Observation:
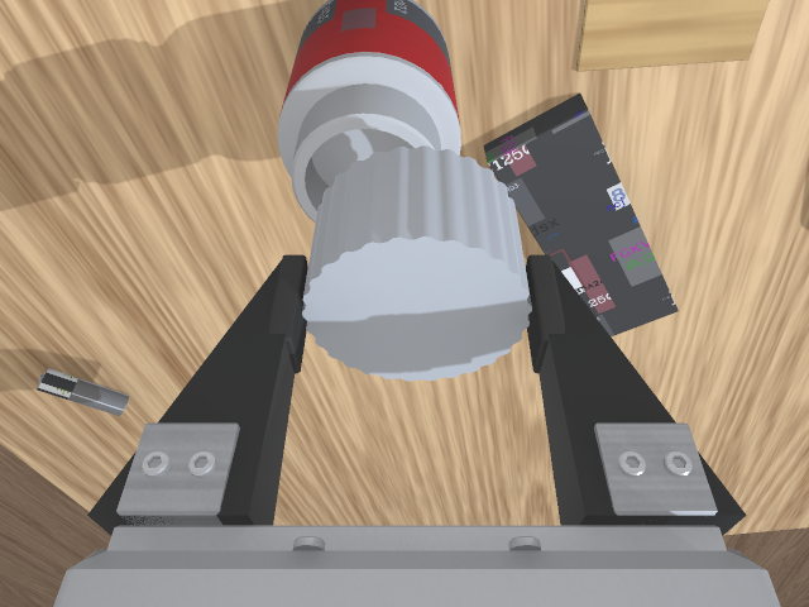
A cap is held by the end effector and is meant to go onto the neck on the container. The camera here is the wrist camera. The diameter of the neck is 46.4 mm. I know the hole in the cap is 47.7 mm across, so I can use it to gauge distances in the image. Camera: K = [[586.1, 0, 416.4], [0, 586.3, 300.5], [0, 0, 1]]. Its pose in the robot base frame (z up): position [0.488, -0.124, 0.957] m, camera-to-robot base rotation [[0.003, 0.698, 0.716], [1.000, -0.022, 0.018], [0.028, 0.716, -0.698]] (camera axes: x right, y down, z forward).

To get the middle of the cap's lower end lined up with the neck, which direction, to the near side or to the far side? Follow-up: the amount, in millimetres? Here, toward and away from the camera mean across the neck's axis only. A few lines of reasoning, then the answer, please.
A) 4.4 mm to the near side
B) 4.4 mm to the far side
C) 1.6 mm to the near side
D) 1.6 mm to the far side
Leading end at (416, 230), neck at (368, 185)
Gap along the axis ≈ 26.4 mm
Pushed straight on, it lands at (414, 174)
Its miss has a component of 12.3 px to the near side
Scale that way ≈ 2.81 px/mm
Offset = 12.3 / 2.81 = 4.4 mm
Final answer: B
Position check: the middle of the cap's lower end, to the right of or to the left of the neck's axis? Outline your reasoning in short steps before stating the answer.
Leading end at (416, 230), neck at (368, 185)
Gap along the axis ≈ 26.4 mm
Pushed straight on, it lands at (414, 174)
Its miss has a component of 46.1 px right
Scale that way ≈ 3.33 px/mm
Offset = 46.1 / 3.33 = 13.8 mm
Final answer: Right
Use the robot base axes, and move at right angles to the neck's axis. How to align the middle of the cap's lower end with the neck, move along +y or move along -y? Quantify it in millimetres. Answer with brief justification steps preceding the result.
Move right ≈ -13.9 mm, along [0.04, 1.00, 0.00]
Move to the far side ≈ 4.4 mm, along [1.00, -0.04, 0.00]
y: -13.9 × 1.0 + 4.4 × -0.04 = -14.1 mm
Final answer: -y, 14.1 mm
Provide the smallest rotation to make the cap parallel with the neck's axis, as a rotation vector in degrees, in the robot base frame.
[-2, -4, 0]
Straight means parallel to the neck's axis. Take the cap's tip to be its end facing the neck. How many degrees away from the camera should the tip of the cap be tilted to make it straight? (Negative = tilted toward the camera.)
4°
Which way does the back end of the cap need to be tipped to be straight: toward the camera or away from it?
The back end needs to be tipped toward the camera.
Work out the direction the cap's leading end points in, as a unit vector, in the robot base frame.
[-0.07, 0.03, -1.00]
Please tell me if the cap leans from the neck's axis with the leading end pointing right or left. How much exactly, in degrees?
Right, 1°
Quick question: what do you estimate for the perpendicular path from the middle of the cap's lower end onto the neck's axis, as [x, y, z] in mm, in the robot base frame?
[3.8, -14.0, 0.0]
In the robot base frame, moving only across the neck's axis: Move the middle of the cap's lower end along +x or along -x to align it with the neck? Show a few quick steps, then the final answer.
Move right ≈ -13.9 mm, along [0.04, 1.00, 0.00]
Move to the far side ≈ 4.4 mm, along [1.00, -0.04, 0.00]
x: -13.9 × 0.04 + 4.4 × 1.0 = 3.8 mm
Final answer: +x
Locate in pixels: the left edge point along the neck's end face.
(294, 184)
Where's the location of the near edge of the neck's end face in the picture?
(366, 118)
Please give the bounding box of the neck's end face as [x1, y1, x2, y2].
[294, 118, 441, 242]
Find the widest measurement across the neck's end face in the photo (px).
148 px
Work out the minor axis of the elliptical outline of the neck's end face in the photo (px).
123 px
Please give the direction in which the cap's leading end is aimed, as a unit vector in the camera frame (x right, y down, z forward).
[0.00, -0.76, 0.65]
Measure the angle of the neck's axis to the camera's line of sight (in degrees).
35°
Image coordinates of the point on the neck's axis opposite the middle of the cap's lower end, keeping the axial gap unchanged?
(365, 242)
